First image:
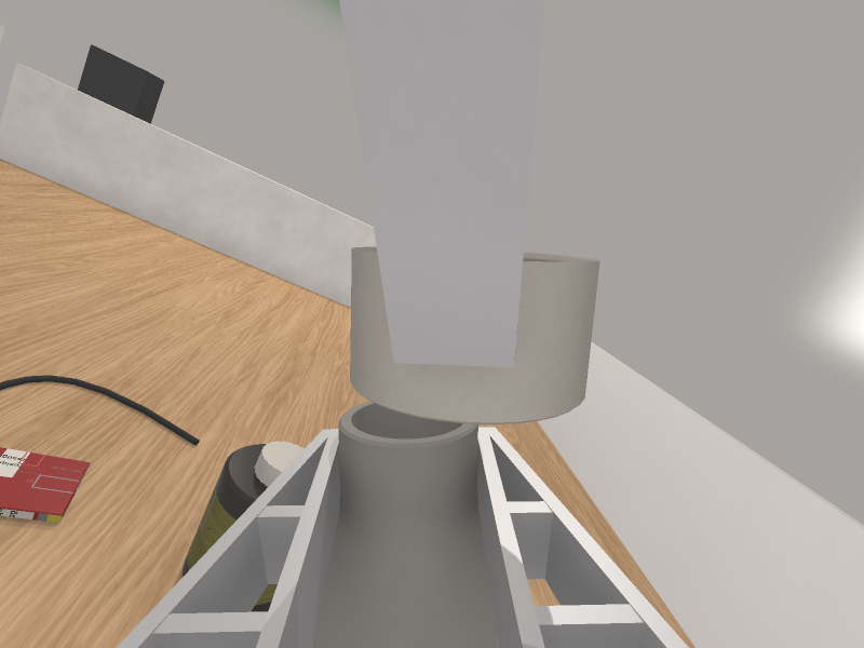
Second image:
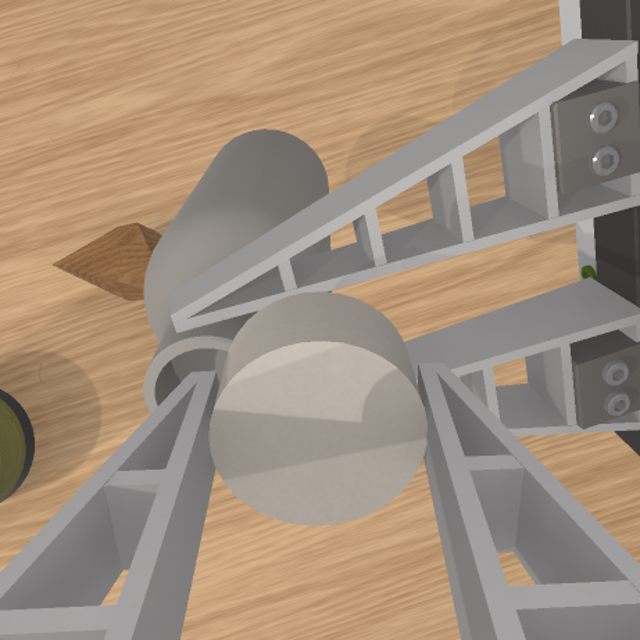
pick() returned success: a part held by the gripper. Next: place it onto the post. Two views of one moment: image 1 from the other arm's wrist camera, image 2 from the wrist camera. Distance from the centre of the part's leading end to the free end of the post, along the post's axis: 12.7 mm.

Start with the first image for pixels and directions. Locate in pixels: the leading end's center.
(465, 380)
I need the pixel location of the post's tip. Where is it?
(408, 416)
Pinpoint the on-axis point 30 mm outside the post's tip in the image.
(406, 241)
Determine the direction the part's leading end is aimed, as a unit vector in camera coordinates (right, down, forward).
[-0.04, 0.98, 0.19]
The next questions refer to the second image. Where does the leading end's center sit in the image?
(318, 375)
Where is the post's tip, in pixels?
(210, 395)
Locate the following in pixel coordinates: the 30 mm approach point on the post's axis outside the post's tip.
(173, 527)
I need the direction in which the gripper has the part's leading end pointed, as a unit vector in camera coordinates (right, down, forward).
[-0.06, -0.33, 0.94]
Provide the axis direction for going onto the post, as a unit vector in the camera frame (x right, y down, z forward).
[-0.04, -0.37, 0.93]
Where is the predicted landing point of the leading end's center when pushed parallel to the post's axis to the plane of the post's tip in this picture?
(318, 334)
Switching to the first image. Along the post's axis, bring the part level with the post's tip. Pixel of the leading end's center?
(465, 475)
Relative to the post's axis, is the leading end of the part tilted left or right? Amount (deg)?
left, 2.7°
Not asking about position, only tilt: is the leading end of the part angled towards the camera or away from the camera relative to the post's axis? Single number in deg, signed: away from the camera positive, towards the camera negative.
+1.4
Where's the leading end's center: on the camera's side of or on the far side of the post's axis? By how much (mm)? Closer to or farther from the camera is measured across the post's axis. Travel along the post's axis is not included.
camera's side, 21.7 mm
